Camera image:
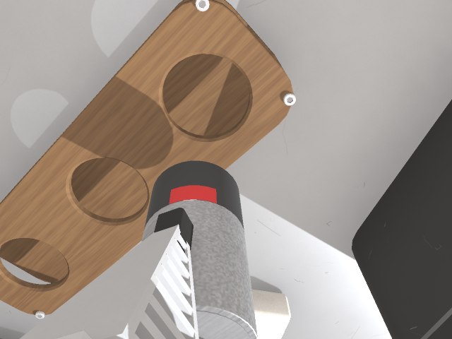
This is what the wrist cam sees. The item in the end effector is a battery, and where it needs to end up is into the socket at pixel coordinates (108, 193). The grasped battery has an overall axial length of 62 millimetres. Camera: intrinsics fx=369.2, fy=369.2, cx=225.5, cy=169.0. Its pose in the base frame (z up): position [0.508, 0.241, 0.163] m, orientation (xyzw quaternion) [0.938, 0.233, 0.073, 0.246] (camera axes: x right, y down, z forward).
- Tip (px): (196, 197)
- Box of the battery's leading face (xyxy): [152, 160, 239, 229]
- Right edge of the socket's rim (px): (146, 202)
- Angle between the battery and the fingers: 4°
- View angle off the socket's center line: 37°
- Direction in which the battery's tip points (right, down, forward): [-0.05, -0.54, 0.84]
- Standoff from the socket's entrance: 19.6 mm
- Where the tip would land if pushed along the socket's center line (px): (198, 171)
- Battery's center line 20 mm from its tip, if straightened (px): (193, 230)
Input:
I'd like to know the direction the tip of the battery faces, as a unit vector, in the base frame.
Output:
[-0.04, 0.03, -1.00]
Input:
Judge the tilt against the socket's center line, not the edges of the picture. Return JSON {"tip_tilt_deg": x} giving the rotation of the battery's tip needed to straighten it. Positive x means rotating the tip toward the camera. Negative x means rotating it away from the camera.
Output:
{"tip_tilt_deg": -2}
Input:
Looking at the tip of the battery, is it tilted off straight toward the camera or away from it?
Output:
Toward
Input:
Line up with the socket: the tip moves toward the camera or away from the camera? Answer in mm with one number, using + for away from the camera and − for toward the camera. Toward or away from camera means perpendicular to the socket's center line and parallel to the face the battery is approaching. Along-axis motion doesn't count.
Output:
22.8
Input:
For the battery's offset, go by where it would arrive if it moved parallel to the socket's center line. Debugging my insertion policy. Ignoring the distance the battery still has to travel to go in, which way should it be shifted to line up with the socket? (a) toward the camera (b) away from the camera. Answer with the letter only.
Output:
b
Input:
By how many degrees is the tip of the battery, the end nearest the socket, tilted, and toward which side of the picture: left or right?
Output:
2° to the left
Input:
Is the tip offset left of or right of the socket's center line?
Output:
Right
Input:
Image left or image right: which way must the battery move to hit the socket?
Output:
Image left
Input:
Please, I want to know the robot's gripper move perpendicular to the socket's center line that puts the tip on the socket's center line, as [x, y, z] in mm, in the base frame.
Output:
[-30.1, -28.1, 0.0]
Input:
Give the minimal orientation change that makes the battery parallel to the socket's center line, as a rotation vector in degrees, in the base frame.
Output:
[-2, -3, 0]
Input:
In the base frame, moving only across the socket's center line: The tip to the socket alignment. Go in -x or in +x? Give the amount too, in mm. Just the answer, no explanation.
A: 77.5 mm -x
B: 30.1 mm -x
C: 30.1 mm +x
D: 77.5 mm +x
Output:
B
